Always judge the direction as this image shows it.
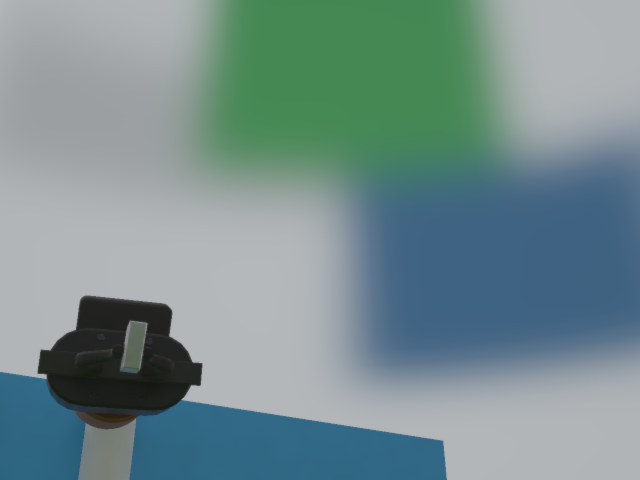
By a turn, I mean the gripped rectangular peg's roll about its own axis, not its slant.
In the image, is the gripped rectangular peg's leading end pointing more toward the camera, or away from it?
toward
